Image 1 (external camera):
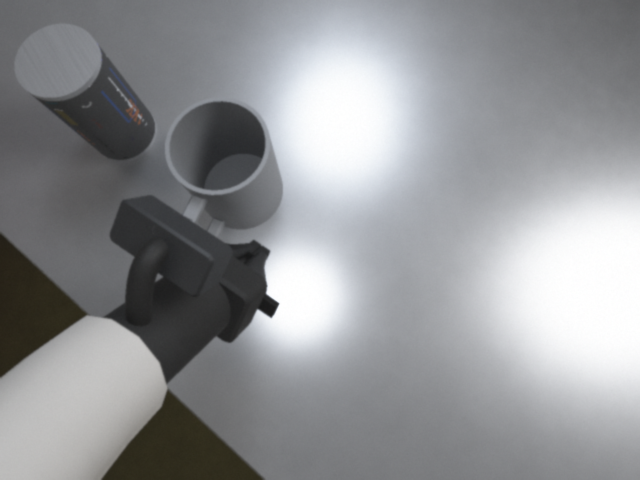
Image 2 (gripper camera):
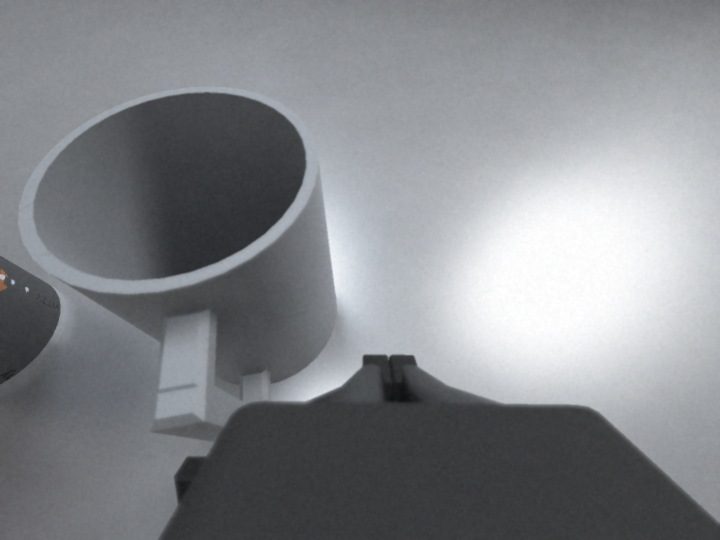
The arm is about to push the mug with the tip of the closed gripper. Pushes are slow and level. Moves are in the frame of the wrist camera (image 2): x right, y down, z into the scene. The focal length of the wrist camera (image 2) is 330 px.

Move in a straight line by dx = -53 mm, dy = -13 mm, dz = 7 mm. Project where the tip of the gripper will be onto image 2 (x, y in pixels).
(245, 327)

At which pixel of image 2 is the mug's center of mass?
(239, 282)

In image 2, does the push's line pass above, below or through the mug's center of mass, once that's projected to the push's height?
Below it

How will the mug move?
It slides, and turns clockwise by about 30° (seen from above).

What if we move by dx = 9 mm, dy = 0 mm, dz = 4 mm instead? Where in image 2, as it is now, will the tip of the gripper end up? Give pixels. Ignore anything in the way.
(411, 365)

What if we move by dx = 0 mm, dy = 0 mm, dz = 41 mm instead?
(380, 343)
